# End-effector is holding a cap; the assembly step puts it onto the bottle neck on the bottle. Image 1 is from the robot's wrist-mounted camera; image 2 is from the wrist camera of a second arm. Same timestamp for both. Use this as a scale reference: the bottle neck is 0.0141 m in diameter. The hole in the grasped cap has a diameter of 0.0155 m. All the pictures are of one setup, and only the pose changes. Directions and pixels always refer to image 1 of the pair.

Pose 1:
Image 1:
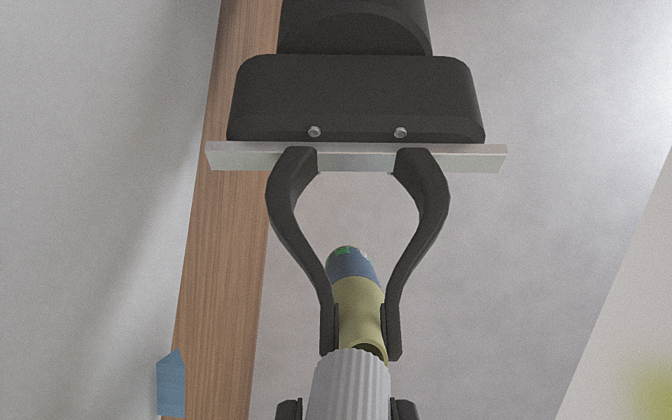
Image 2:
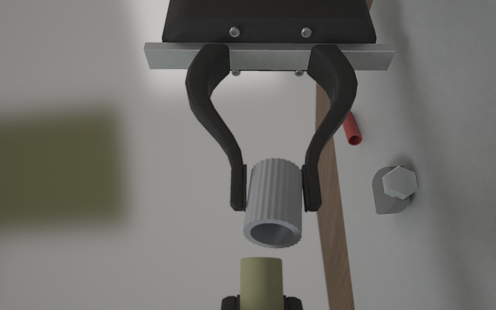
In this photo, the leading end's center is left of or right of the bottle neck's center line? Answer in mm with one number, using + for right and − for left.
-4.0
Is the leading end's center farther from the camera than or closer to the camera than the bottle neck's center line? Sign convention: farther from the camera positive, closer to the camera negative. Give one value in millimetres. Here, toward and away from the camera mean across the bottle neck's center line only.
0.1

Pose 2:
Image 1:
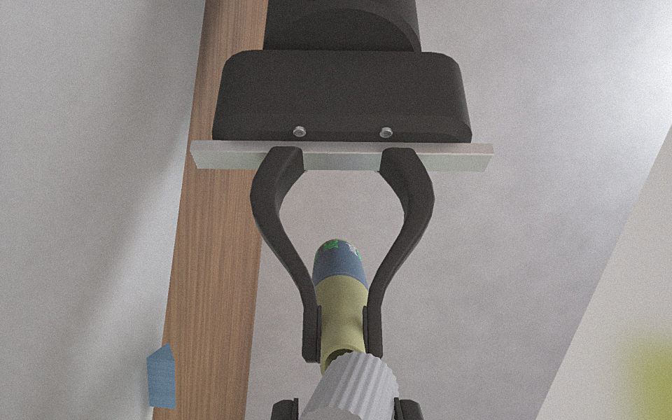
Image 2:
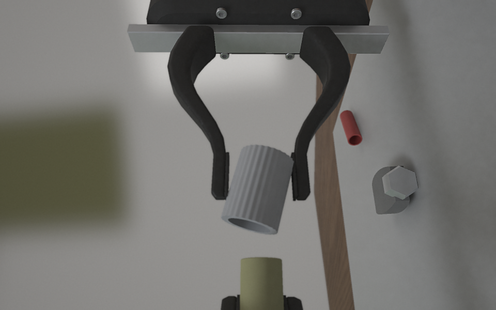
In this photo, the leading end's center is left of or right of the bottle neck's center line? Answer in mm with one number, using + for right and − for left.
4.2
